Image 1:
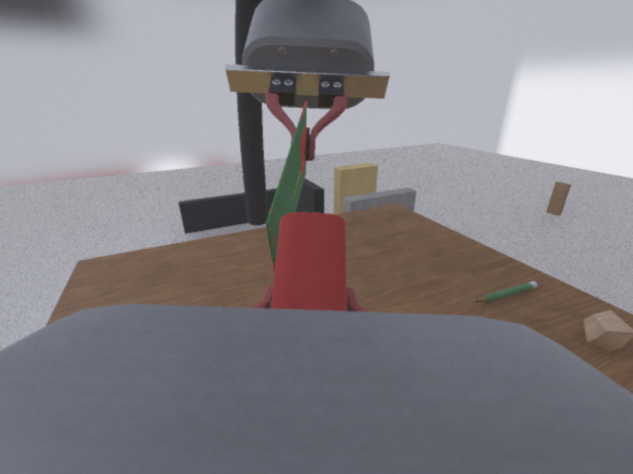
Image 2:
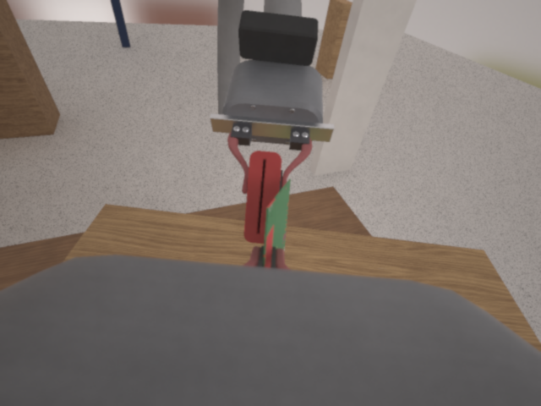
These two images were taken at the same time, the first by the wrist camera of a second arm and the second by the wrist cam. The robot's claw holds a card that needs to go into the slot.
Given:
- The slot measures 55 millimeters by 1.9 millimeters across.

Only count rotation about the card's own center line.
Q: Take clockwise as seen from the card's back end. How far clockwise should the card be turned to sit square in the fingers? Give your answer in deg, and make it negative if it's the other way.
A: 0
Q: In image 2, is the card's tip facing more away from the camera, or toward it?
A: away
